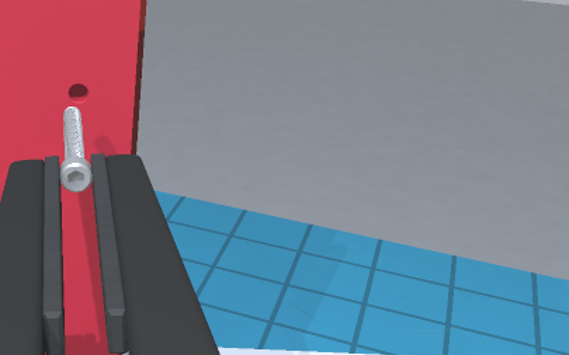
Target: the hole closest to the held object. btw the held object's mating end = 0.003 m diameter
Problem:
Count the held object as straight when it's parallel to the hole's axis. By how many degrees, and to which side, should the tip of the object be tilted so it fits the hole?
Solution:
2.0° to the right
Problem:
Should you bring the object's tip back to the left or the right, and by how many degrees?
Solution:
The right, 2.0°
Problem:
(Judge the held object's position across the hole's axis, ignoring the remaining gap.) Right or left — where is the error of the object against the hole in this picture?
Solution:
Left
